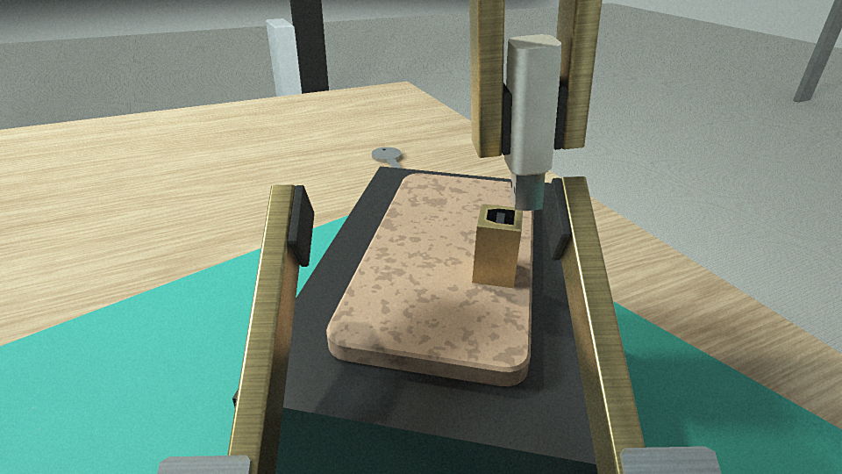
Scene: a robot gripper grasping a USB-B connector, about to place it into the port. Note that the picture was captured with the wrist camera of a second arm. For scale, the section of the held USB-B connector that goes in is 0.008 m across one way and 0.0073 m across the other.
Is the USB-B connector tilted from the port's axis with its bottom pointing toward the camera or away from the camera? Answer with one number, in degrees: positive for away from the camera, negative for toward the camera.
3

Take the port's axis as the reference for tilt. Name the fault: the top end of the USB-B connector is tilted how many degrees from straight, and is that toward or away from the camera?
3 degrees toward the camera

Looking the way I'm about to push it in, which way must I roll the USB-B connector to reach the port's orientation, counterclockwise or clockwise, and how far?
Clockwise, 16°.

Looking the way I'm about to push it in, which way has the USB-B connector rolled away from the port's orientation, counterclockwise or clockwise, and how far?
Counterclockwise, 16°.

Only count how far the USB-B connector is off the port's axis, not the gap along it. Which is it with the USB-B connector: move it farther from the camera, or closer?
Move it closer to the camera, 2 mm.

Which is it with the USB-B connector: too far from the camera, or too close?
Too far from the camera, 2 mm.

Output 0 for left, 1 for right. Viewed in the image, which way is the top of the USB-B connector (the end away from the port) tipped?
0

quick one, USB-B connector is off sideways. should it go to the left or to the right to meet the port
to the left

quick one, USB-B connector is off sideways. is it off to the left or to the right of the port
to the right
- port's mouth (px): x=500, y=216
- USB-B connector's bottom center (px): x=525, y=203
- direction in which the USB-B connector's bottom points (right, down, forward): [0.07, 0.82, 0.57]
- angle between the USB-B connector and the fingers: 0°
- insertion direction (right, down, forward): [-0.01, 0.84, 0.54]
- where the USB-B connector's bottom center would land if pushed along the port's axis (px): x=523, y=214
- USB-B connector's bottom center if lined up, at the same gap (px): x=502, y=204
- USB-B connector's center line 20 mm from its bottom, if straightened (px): x=535, y=135
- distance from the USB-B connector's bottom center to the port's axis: 7 mm
